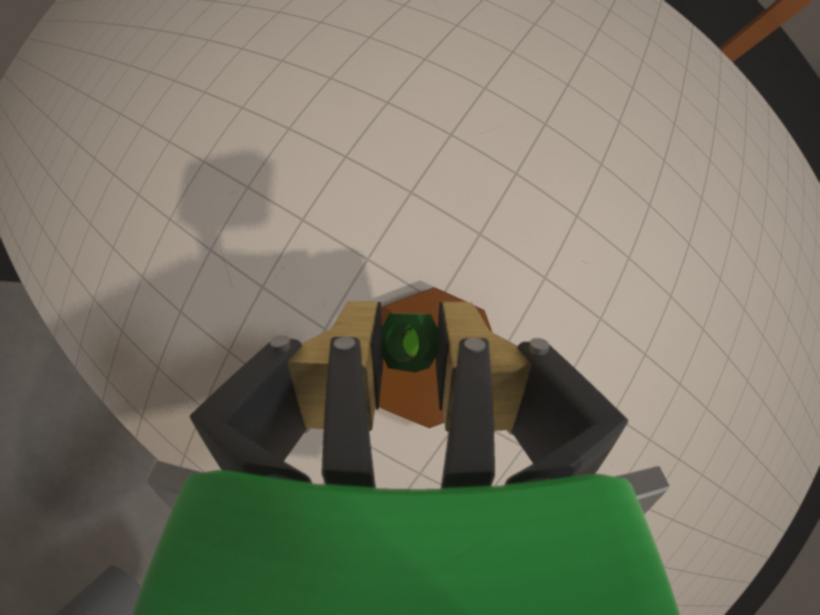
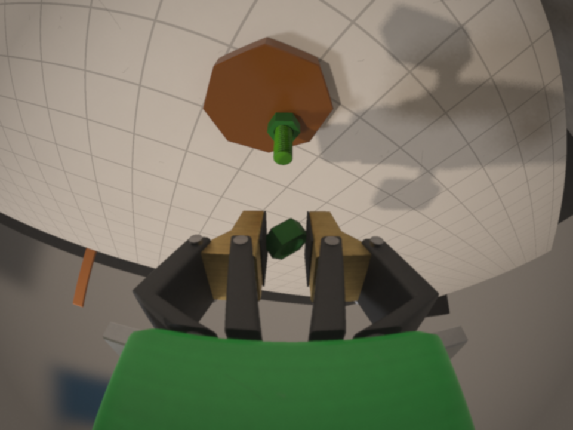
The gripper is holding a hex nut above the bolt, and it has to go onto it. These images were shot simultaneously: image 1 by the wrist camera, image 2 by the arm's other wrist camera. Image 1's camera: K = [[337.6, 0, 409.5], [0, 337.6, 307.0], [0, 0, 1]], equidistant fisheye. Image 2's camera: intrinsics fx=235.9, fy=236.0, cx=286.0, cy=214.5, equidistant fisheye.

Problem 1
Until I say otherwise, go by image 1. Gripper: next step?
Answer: Tilt the hex nut's back end 32 degrees right, pivoting on its leading end. Move the hex nut 0.0048 m down in the image. Then guide it straight on.
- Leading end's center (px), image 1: (417, 340)
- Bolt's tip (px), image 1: (414, 343)
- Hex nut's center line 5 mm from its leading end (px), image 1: (408, 341)
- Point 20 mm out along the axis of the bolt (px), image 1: (415, 349)
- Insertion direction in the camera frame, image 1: [0.00, 0.00, 1.00]
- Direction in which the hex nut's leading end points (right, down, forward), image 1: [0.53, 0.01, 0.85]
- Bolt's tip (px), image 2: (283, 159)
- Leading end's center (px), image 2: (280, 231)
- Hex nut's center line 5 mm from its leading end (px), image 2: (287, 240)
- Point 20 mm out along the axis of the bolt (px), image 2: (282, 191)
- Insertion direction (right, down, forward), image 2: [0.01, -0.86, 0.51]
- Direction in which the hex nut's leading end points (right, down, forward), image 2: [-0.52, -0.73, 0.43]
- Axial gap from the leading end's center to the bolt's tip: 0.0373 m
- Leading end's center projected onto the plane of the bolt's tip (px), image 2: (282, 165)
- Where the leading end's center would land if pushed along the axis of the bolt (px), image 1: (415, 331)

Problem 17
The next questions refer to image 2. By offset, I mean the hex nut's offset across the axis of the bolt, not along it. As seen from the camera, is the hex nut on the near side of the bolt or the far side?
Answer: far

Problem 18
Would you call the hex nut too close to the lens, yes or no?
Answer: No

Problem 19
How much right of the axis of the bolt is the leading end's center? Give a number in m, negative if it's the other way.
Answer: -0.0001
